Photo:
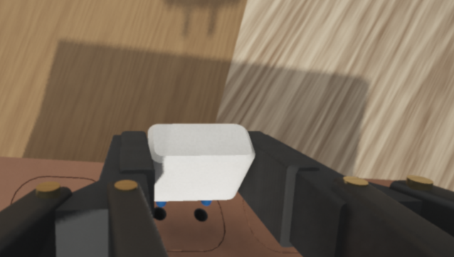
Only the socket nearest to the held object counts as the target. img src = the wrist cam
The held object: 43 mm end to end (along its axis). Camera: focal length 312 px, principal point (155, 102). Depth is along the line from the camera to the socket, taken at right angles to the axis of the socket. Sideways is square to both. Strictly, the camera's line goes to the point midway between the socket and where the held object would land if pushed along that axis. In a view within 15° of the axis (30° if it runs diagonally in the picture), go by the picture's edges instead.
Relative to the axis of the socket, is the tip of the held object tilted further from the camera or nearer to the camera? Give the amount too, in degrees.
5 degrees further

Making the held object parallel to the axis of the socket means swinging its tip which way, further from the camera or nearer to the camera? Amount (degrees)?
5 degrees nearer

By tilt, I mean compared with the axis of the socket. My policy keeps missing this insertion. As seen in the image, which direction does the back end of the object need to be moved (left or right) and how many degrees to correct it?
Right, 5 degrees

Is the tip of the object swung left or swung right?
It's swung right.

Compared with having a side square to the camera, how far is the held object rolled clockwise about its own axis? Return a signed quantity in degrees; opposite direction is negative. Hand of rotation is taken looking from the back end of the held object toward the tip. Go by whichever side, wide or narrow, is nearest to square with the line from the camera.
-22
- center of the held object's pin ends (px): (183, 202)
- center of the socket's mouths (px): (180, 214)
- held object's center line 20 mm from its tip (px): (190, 176)
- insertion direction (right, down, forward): [-0.19, 0.72, 0.67]
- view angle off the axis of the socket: 31 degrees
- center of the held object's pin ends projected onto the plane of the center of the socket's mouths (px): (177, 213)
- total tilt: 7 degrees
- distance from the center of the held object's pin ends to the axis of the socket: 1 mm
